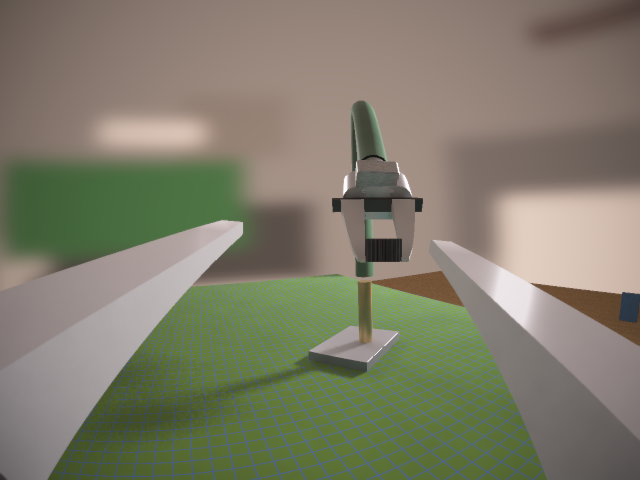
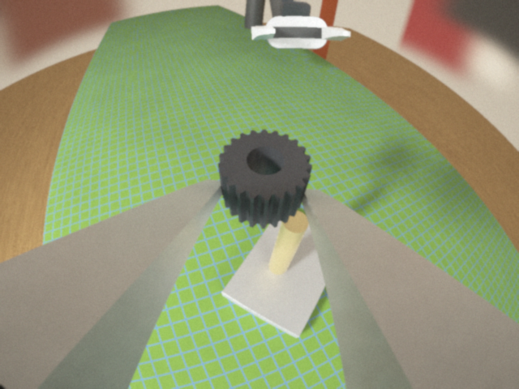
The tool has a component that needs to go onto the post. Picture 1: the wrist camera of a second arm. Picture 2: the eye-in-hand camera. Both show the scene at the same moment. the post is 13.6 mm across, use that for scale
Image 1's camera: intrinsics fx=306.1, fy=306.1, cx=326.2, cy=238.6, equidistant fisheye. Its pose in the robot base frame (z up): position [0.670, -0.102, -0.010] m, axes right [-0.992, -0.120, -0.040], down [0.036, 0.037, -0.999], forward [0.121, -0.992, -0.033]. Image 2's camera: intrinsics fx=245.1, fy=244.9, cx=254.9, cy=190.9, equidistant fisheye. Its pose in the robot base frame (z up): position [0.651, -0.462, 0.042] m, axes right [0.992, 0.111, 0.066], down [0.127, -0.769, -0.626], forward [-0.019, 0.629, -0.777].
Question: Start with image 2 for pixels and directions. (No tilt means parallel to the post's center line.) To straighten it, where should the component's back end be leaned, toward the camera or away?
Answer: It should be leaned away from the camera.

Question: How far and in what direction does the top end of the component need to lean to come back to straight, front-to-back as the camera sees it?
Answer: 4° away from the camera
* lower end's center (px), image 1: x=383, y=261
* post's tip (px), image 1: x=364, y=281
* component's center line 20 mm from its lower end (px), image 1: x=383, y=240
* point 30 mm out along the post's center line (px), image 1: x=363, y=250
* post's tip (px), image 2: x=295, y=221
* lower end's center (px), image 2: x=262, y=192
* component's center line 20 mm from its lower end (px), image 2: x=265, y=162
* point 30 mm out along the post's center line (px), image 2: x=309, y=182
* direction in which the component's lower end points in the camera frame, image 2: [-0.03, 0.57, 0.82]
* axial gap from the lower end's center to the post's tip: 18.7 mm
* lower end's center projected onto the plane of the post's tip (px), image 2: x=259, y=215
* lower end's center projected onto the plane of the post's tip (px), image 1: x=383, y=280

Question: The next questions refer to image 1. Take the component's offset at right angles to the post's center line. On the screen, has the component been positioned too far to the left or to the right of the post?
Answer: It has been positioned too far to the right.
